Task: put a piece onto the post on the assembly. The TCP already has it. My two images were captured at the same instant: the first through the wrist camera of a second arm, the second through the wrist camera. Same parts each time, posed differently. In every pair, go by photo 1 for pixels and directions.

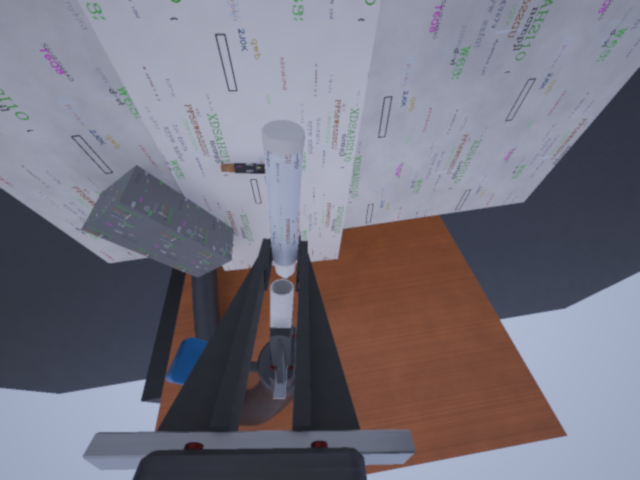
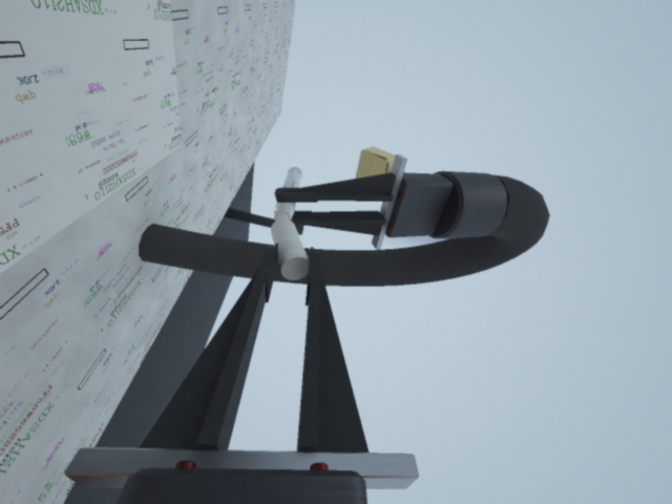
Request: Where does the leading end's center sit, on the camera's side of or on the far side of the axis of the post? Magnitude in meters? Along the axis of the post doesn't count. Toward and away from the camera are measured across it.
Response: camera's side, 0.0029 m
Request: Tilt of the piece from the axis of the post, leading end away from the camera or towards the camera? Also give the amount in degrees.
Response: away, 17°
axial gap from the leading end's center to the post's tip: 0.0112 m

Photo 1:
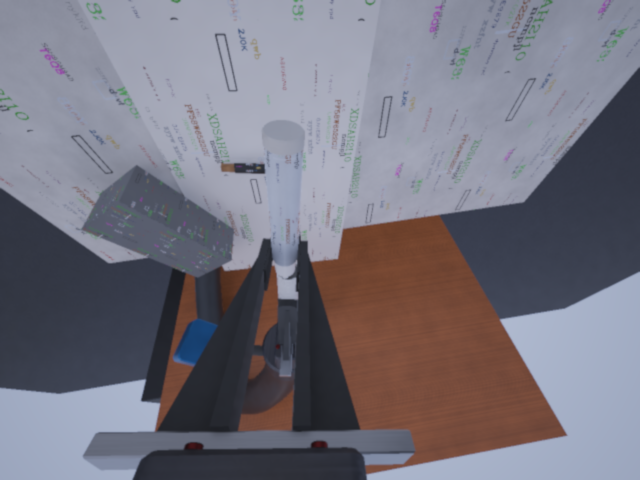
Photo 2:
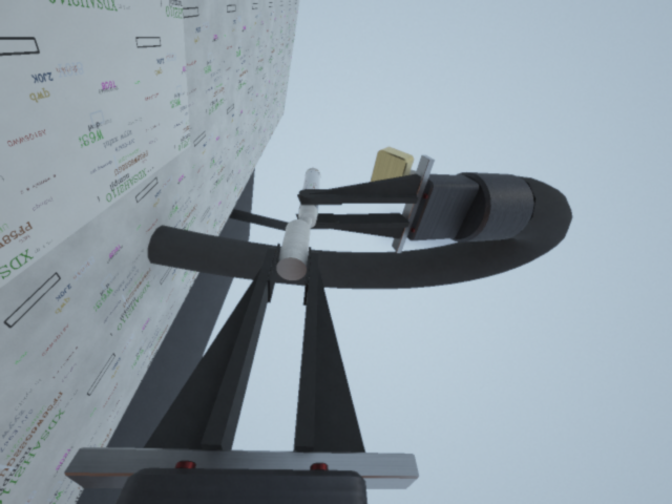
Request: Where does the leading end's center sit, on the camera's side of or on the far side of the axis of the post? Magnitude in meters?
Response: far side, 0.0053 m
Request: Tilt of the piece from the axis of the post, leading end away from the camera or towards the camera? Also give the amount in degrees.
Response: 0°
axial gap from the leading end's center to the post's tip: 0.0010 m

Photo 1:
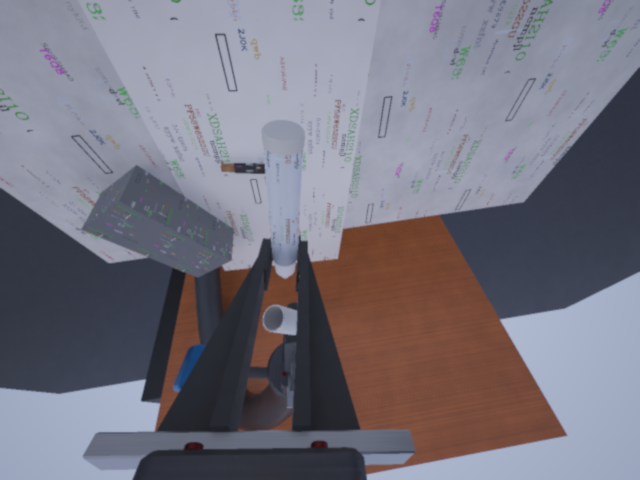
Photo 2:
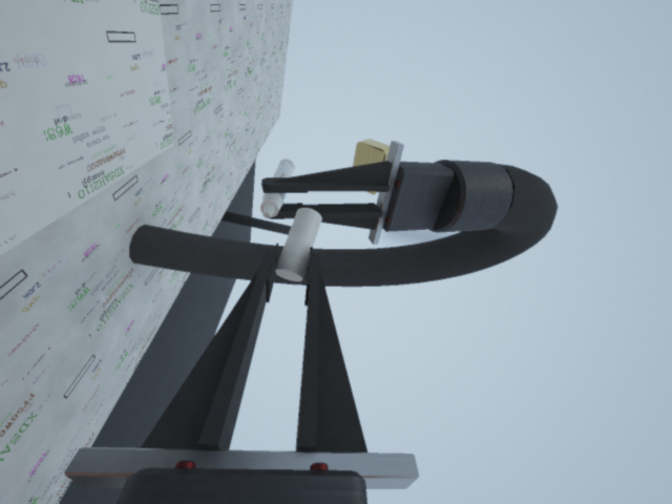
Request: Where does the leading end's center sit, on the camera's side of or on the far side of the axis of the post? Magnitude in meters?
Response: camera's side, 0.0279 m
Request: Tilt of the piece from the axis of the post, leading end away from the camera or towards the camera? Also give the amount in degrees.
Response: towards, 9°
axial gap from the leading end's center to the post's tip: 0.0046 m

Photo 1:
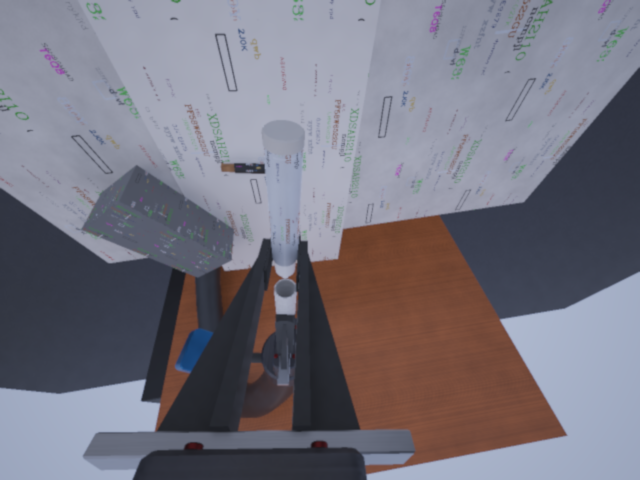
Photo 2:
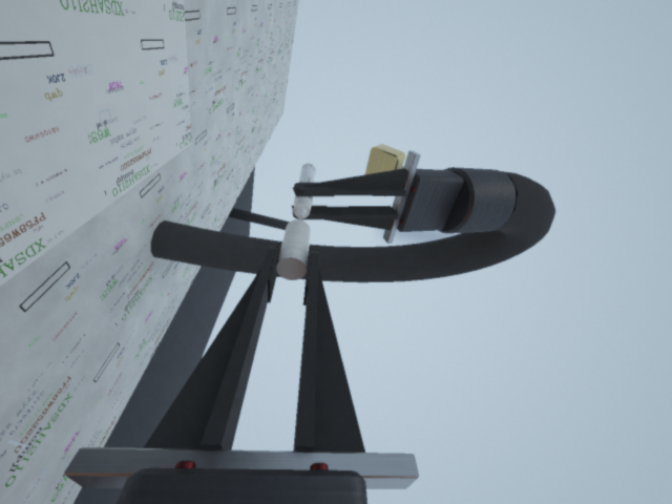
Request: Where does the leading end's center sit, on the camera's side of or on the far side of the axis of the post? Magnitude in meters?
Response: 0.0000 m
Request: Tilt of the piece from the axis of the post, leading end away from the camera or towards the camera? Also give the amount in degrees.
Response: 0°
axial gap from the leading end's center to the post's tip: 0.0193 m

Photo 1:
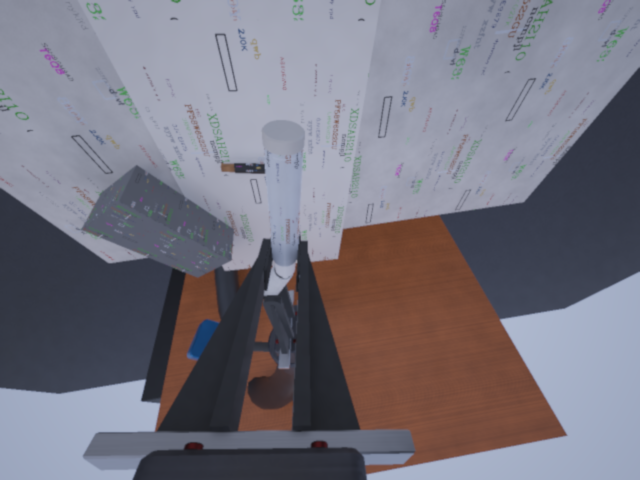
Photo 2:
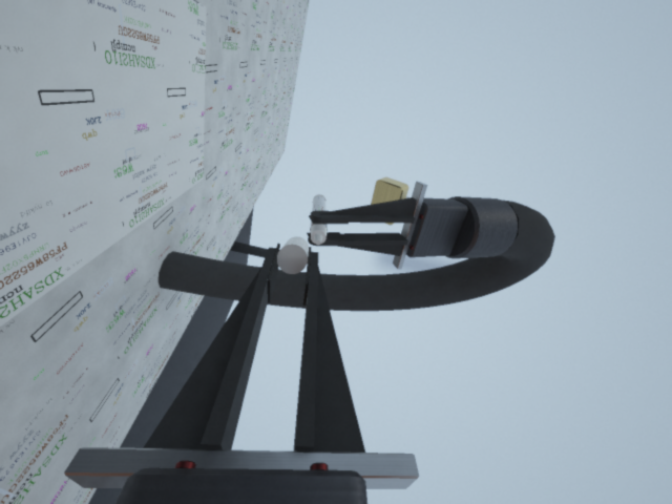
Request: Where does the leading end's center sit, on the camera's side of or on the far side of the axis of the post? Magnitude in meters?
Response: far side, 0.0159 m
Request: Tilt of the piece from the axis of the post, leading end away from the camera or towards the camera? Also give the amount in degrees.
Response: towards, 2°
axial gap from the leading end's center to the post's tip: 0.0186 m

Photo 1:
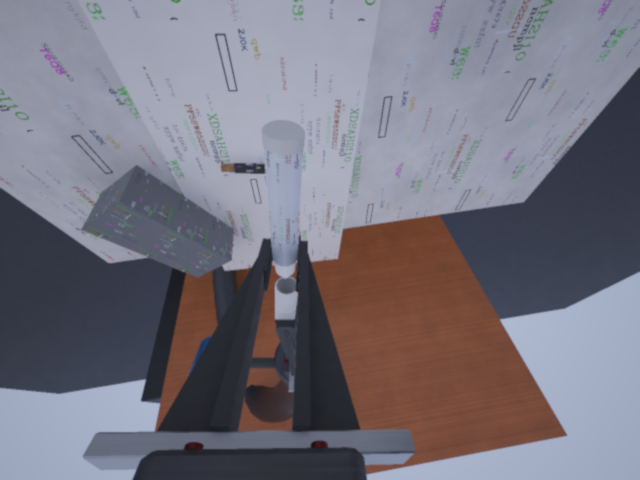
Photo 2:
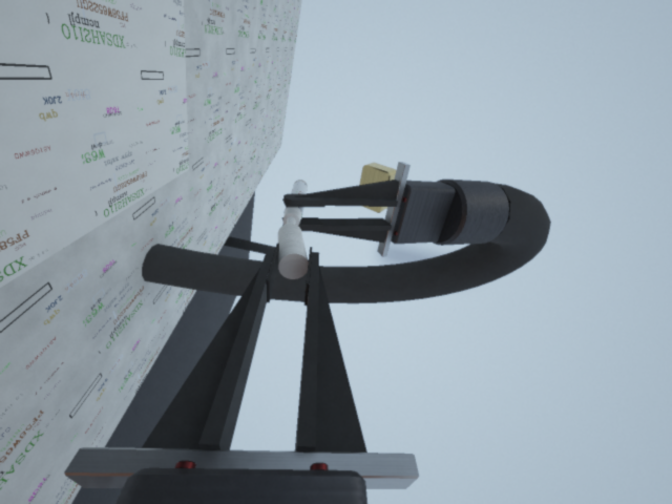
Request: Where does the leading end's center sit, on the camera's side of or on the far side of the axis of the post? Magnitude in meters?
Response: camera's side, 0.0015 m
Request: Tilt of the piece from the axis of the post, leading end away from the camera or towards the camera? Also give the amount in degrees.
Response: away, 9°
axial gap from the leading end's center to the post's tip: 0.0114 m
